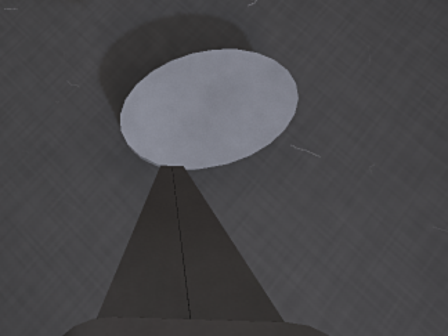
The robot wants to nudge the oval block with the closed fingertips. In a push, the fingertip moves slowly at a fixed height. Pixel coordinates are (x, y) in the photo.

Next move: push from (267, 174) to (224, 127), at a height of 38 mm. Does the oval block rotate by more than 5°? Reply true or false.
false
